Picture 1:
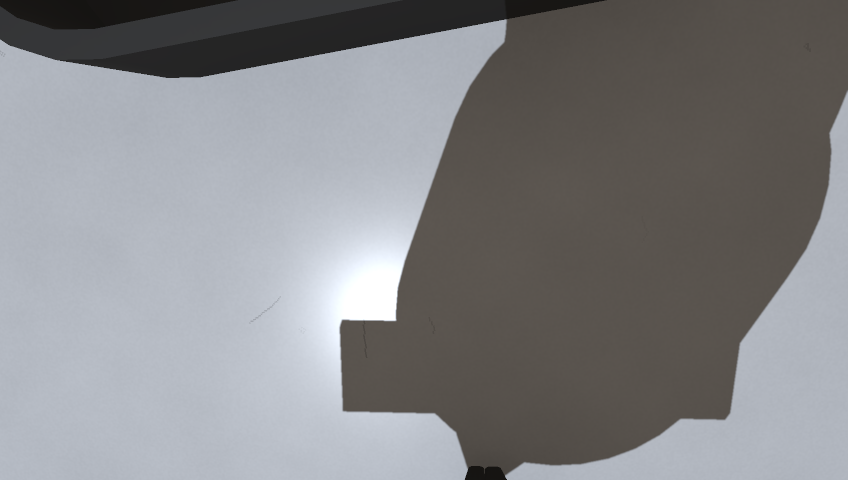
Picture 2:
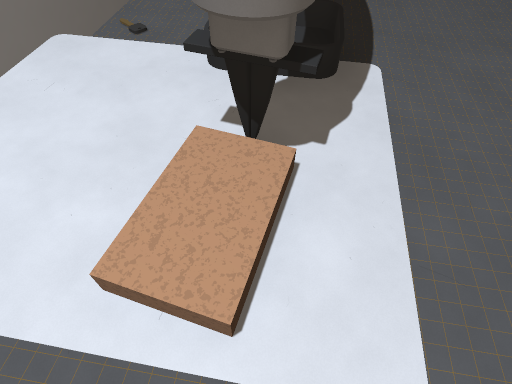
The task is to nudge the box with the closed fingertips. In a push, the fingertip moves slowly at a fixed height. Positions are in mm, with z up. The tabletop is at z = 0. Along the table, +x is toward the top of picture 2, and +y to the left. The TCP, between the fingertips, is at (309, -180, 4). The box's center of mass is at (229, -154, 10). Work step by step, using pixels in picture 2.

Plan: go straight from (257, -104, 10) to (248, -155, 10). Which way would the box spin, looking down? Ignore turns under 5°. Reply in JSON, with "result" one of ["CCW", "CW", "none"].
Center of mass: (211, 210)
Path: (144, 178) to (215, 188)
Looking along the push, its line passes 20 mm left of the center of mass.
Pushing on the left turns it clockwise.
Answer: {"result": "CW"}
